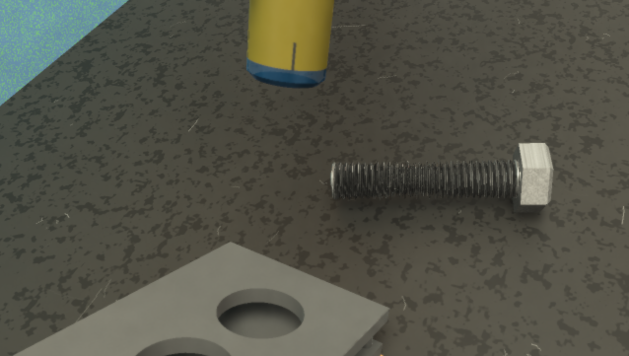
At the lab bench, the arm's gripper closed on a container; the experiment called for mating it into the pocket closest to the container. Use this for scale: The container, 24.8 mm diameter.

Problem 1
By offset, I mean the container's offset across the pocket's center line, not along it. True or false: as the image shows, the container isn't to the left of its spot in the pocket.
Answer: True
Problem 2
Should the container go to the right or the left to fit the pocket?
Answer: It should go to the left.
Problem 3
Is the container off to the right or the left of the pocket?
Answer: It's off to the right.
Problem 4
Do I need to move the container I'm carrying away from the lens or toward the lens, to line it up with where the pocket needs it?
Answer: I need to move it toward the lens.
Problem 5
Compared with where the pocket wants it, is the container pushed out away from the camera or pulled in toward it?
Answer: Pushed out
